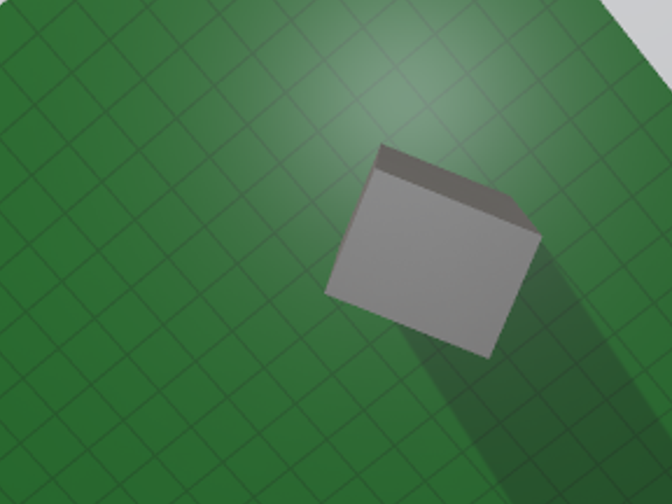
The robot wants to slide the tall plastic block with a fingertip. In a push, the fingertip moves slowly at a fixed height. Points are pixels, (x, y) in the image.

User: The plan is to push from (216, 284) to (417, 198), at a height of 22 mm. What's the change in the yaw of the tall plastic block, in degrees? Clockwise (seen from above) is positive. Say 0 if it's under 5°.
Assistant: 34
